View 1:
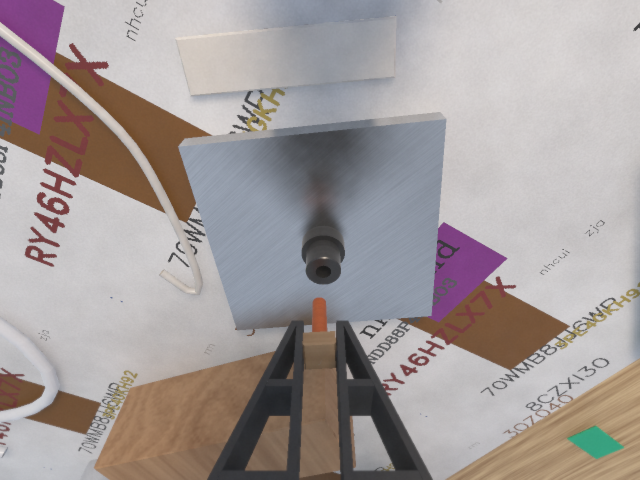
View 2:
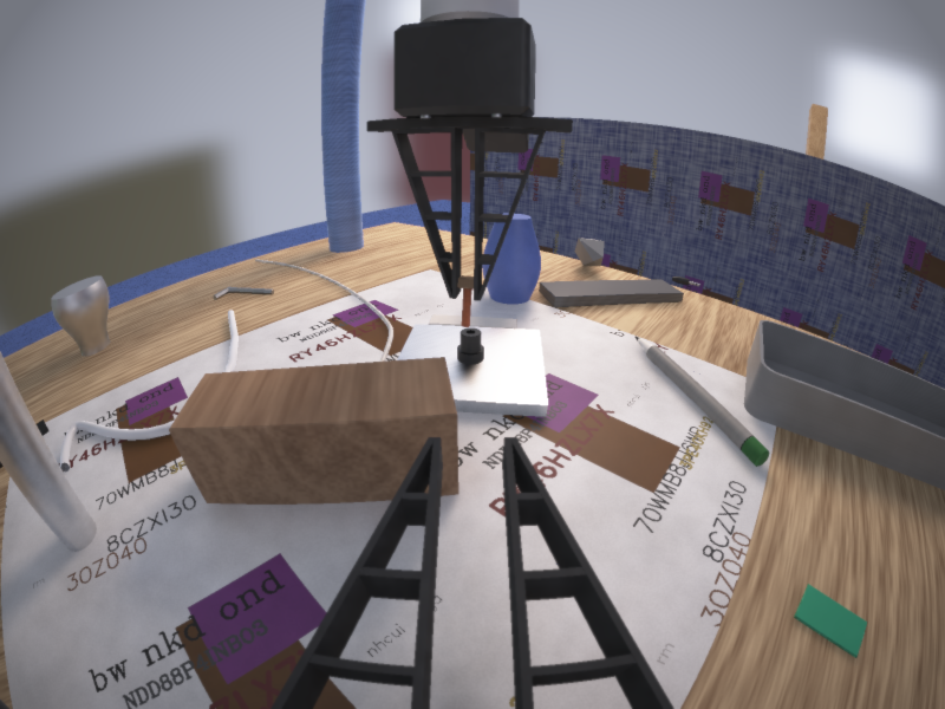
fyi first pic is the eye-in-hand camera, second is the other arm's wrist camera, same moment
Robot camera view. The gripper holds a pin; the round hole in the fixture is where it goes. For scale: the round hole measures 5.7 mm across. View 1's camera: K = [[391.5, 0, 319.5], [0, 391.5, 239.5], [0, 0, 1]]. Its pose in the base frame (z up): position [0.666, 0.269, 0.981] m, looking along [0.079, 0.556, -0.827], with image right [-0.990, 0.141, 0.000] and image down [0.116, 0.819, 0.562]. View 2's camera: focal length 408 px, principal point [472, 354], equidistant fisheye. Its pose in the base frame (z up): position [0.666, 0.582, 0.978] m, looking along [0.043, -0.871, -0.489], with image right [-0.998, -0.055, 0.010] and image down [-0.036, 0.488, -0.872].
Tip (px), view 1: [319, 303]
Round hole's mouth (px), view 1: [323, 271]
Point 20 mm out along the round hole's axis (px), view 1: [323, 310]
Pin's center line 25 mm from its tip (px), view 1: [319, 347]
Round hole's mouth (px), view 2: [470, 331]
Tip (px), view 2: [465, 326]
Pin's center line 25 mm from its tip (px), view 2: [467, 284]
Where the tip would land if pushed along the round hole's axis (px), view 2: [465, 337]
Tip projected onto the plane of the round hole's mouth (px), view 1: [319, 289]
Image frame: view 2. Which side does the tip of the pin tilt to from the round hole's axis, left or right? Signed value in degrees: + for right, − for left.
-3
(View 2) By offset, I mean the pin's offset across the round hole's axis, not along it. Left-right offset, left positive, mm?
3.2 mm
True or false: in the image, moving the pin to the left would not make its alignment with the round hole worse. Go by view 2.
False
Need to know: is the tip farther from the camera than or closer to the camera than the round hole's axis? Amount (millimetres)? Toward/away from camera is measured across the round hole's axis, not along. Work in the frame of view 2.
Closer, 7.9 mm
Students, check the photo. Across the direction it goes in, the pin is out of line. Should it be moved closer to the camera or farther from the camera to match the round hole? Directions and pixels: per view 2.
Farther
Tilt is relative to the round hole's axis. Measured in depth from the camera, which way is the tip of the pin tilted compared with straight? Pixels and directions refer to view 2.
Toward the camera
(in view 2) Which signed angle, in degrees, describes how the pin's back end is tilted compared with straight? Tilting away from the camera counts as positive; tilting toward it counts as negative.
+10°
